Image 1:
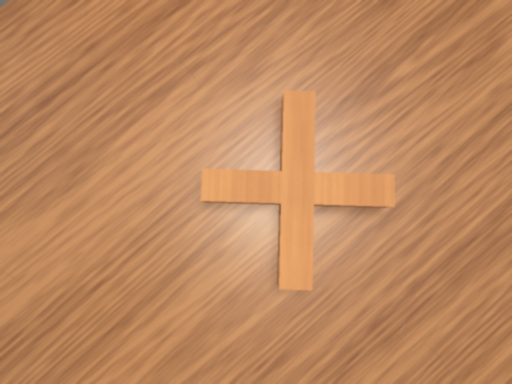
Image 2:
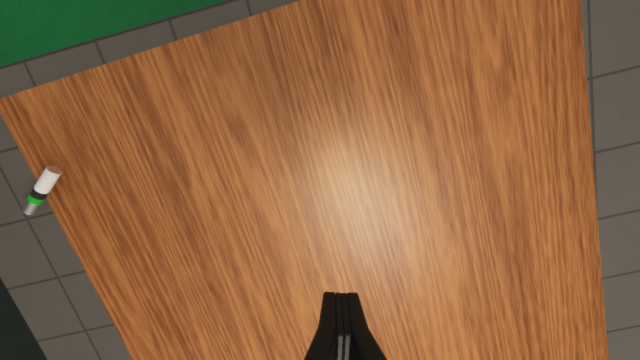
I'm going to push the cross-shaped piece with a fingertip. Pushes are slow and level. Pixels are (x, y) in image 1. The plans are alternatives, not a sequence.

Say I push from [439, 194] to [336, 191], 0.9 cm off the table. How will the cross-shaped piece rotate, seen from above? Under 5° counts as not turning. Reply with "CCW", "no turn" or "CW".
no turn

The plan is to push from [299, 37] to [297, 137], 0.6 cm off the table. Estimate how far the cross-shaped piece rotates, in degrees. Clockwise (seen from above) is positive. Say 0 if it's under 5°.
0

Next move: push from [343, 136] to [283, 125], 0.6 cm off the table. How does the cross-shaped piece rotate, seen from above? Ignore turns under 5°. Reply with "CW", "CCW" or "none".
CCW
